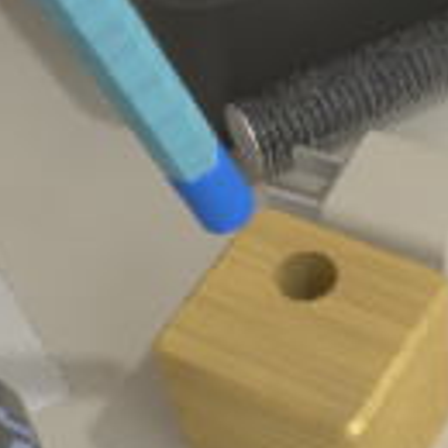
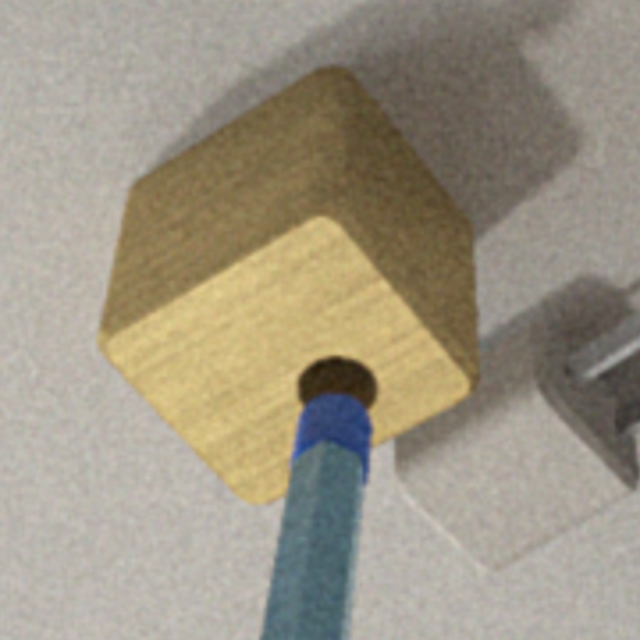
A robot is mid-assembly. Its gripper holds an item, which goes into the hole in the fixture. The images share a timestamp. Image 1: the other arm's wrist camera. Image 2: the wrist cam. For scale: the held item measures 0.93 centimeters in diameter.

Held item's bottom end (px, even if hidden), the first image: (228, 212)
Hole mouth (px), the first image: (306, 276)
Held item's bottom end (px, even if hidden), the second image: (335, 425)
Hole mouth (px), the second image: (337, 389)
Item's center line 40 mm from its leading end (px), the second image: (314, 579)
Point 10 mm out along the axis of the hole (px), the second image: (335, 435)
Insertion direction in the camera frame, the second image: [0.01, -0.59, 0.81]
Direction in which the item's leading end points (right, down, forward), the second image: [0.03, -0.37, 0.93]
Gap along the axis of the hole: 21.1 mm
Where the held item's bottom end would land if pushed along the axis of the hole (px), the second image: (340, 326)
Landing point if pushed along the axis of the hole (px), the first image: (249, 297)
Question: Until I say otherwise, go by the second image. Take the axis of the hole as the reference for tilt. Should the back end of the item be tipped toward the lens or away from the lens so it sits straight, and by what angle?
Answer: Away from the lens, 14°
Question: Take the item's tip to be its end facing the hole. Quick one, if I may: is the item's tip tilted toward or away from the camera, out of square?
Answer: Away
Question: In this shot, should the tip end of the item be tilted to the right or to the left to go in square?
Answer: It should be tilted to the left.
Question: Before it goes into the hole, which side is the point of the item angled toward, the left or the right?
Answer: It's angled toward the right.
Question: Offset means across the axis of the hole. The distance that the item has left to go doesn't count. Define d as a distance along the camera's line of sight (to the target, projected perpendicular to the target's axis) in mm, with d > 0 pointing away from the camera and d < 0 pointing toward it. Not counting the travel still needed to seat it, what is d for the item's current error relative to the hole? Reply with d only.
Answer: -10.2
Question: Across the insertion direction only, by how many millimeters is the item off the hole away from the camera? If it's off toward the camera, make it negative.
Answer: -10.2 mm
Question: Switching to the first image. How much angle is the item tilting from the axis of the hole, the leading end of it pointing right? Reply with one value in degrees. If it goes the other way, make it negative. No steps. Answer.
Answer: 13
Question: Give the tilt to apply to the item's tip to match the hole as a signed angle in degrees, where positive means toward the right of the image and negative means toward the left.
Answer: -13°
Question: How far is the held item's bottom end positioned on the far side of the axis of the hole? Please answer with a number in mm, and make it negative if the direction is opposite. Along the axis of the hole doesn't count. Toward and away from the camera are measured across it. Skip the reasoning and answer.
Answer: -2.1
